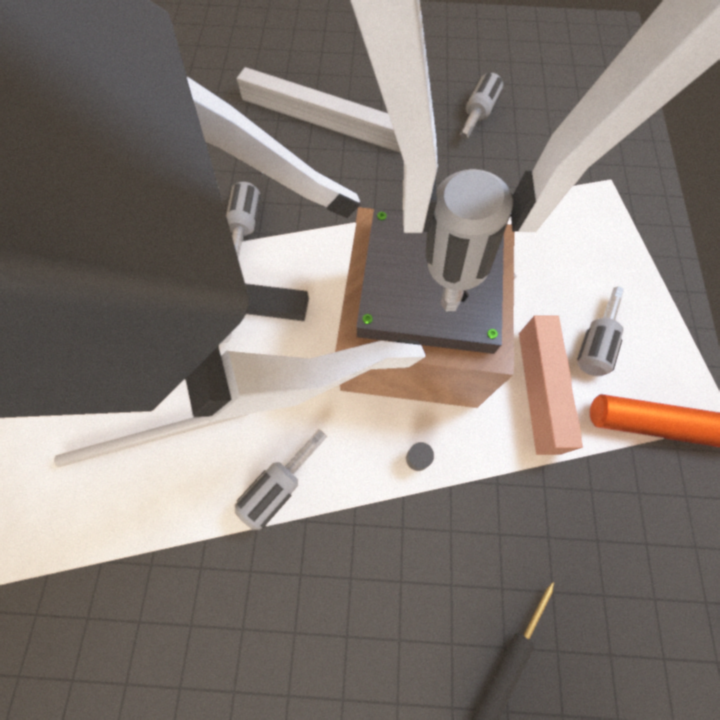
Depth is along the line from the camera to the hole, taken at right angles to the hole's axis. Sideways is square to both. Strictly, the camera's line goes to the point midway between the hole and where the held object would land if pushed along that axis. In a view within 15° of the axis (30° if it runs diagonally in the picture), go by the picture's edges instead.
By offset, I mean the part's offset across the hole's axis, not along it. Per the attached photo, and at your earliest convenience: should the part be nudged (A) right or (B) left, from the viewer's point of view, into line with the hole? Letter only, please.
A
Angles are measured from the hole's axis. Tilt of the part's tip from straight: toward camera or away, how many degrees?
Away, 5°
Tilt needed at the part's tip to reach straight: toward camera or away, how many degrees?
Toward, 5°
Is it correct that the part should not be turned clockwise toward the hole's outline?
No
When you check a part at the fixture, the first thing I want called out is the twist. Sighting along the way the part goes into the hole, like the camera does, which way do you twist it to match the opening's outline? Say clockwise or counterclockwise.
clockwise
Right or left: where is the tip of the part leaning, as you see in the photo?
right
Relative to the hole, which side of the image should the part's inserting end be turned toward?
Left
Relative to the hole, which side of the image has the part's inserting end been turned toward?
Right
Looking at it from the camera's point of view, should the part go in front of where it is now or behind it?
behind
